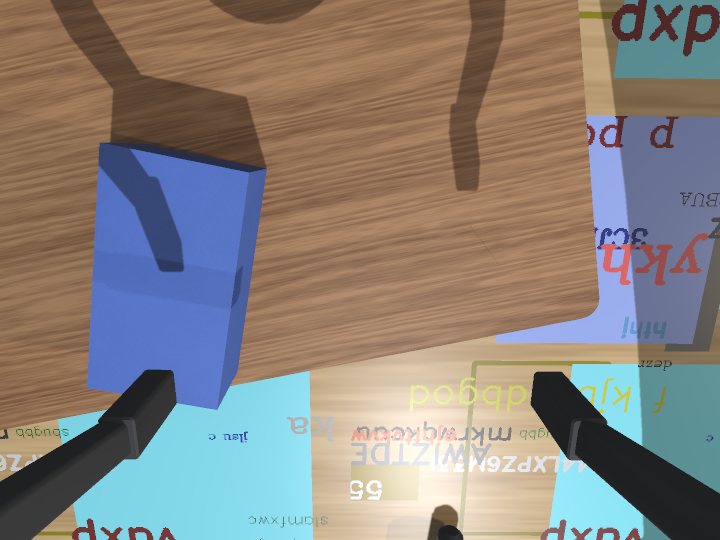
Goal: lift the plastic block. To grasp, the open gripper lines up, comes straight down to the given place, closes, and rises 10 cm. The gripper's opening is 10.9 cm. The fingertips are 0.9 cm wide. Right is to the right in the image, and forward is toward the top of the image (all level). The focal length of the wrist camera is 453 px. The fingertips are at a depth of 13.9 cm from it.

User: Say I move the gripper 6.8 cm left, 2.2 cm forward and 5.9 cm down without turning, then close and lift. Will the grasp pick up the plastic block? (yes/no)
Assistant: yes

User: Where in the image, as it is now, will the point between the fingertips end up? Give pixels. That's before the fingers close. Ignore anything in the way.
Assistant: [191, 270]
